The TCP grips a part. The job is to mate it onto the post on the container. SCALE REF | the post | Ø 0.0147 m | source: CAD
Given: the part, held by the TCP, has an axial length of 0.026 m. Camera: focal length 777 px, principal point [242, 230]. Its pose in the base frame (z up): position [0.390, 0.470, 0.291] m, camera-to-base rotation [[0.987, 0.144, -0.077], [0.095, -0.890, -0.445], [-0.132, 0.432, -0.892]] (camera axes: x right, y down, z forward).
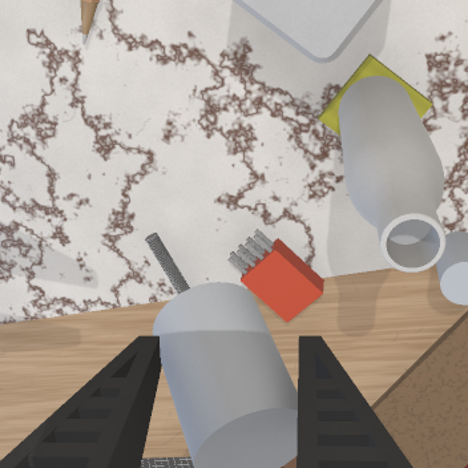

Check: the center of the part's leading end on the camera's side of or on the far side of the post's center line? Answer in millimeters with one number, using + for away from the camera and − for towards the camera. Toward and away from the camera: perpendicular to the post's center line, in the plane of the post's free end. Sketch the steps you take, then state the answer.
Leading end at [204, 319], post at [413, 244]
Gap along the axis ≈ 46.7 mm
Pushed straight on, it lands at [232, 221]
Its miss has a component of 25.3 px towards the camera
Scale that way ≈ 4.05 px/mm
Offset = 25.3 / 4.05 = 6.2 mm
So: -6.2
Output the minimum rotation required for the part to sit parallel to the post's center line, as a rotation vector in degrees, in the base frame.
[-18, -25, 2]
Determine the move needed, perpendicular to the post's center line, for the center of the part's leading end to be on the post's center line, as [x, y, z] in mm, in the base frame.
[41.5, 0.1, -1.6]
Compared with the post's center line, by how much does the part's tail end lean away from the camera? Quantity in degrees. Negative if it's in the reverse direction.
22
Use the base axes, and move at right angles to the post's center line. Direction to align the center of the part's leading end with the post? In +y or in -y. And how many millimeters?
+y, 0.1 mm
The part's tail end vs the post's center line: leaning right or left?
Right
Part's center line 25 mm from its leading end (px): [250, 439]
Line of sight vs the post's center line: 24°
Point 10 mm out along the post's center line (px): [418, 262]
